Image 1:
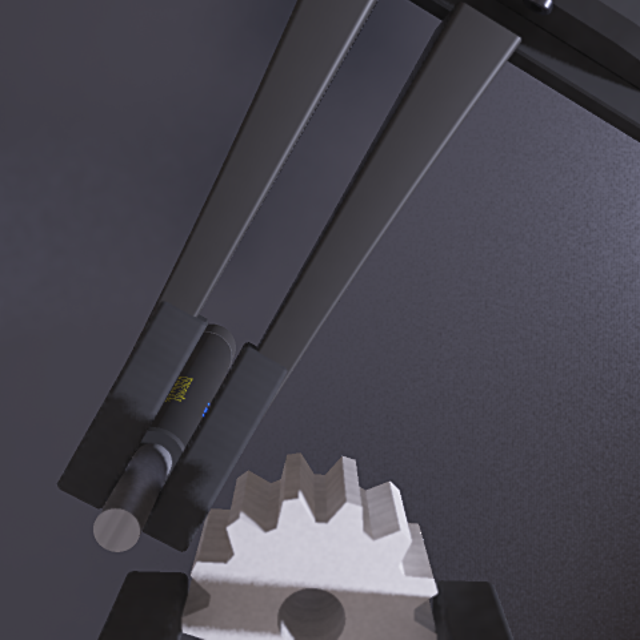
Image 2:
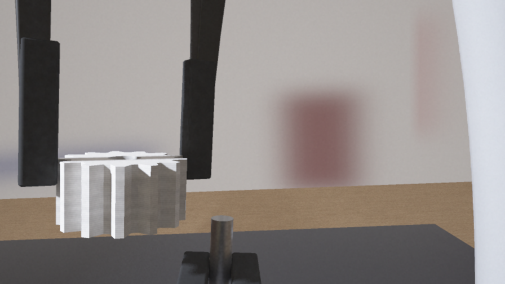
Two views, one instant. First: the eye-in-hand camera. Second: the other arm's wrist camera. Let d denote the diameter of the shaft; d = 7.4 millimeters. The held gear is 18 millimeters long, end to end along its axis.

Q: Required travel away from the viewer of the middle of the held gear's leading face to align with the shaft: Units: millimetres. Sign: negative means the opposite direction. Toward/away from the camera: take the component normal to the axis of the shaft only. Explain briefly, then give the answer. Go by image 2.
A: Image 2: leading end at (124, 219), shaft at (222, 218)
Image 1: leading end at (311, 559), shaft at (116, 530)
Let g be the gap along the axis, d the offset away from image 2's camera, and s the offset to the right in image 2
s ≈ -30.0 mm
In image 2 it looks -1.1 mm out along the axis: 0.97 g + 0.26 d + 0.03 s = -1.1
In image 1 it looks -8.5 mm out along the axis: 0.46 g + 0.89 d + 0.07 s = -8.5
Solving: g = 2.0 mm, d = -8.2 mm
=> 8.2

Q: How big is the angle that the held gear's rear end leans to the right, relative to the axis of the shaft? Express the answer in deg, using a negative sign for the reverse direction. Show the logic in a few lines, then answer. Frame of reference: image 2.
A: Leading end at (124, 219)
10 mm back along its center line: (124, 185)
If it were straight, that would be at (125, 185)
The difference has a component of 0.5 px to the left
At about 3.56 px/mm, that's 0.5 / 3.56 = 0.1 mm
Its rear end leans asin(0.1 / 10) = 1° that way, so its leading end points to the right
=> -1

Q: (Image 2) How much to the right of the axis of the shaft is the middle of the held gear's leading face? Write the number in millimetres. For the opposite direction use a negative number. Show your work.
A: Leading end at (124, 219), shaft at (222, 218)
Gap along the axis ≈ 2.0 mm
Pushed straight on, it lands at (123, 225)
Its miss has a component of 97.9 px to the left
Scale that way ≈ 3.26 px/mm
Offset = 97.9 / 3.26 = 30.0 mm
=> -30.0
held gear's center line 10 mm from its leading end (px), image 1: (311, 590)
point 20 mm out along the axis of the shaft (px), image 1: (84, 592)
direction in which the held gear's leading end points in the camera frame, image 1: [-0.04, -0.19, 0.98]
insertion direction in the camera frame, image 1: [-0.03, -0.19, 0.98]
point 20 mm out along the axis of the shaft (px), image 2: (224, 157)
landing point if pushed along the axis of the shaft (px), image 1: (311, 554)

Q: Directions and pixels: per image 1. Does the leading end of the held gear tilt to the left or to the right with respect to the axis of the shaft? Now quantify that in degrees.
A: 1° left

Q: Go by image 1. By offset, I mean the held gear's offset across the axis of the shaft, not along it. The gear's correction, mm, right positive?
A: -30.8 mm
